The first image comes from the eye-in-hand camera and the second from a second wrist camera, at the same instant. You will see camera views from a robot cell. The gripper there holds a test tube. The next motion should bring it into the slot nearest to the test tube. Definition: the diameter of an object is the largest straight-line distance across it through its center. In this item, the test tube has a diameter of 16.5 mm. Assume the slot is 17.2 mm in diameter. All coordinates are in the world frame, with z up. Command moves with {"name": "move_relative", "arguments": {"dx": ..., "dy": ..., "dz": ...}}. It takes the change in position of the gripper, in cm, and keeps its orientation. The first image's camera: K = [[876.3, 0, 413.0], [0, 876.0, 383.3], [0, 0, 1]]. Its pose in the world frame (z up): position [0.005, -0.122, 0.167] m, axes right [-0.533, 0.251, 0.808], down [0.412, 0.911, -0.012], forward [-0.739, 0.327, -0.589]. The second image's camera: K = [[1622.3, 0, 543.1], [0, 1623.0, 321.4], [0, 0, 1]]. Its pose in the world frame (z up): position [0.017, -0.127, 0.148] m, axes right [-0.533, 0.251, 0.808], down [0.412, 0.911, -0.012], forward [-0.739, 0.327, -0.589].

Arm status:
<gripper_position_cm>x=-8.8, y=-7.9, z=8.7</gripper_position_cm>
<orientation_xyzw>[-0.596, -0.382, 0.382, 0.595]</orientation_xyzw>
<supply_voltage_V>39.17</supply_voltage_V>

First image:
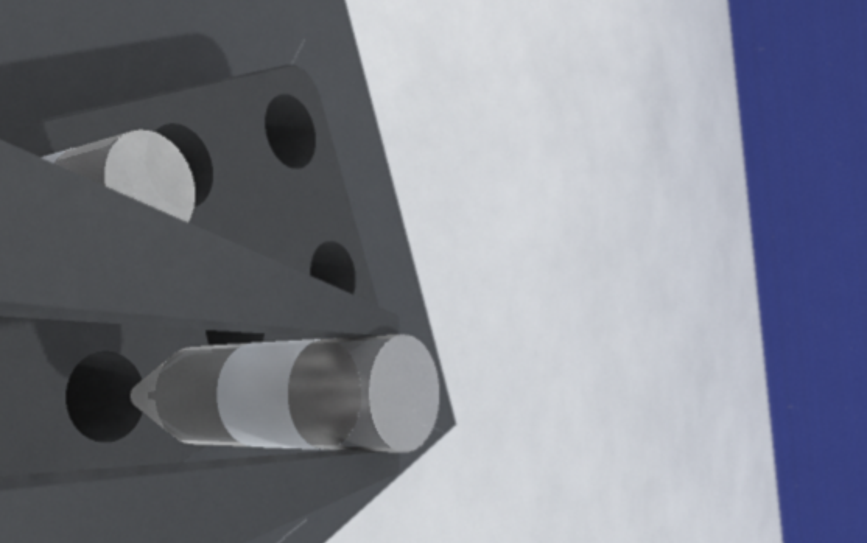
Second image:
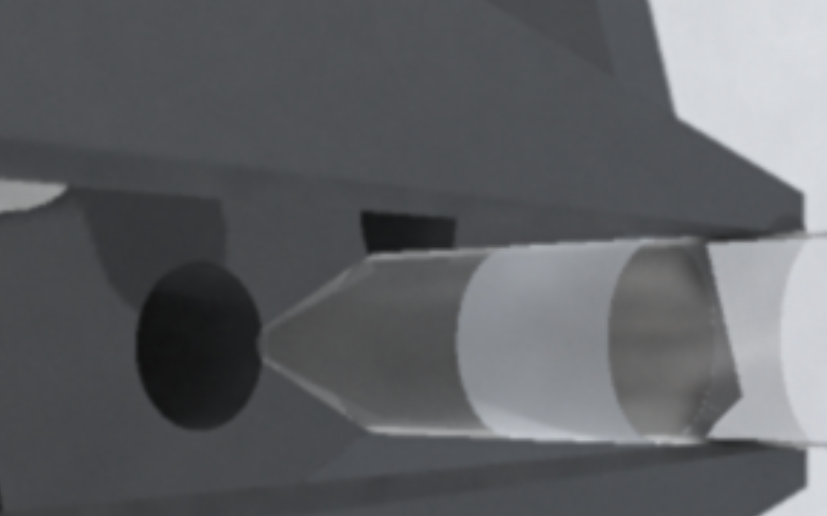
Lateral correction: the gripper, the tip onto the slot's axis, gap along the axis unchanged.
{"name": "move_relative", "arguments": {"dx": 0.0, "dy": 0.0, "dz": 0.0}}
